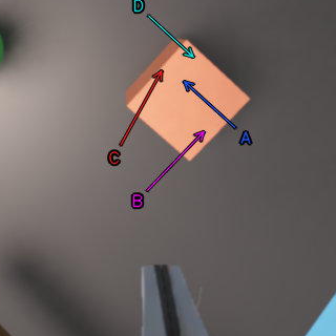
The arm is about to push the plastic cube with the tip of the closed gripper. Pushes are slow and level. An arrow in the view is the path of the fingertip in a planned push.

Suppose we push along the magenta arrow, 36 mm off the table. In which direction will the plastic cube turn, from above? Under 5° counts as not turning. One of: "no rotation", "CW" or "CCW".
CCW
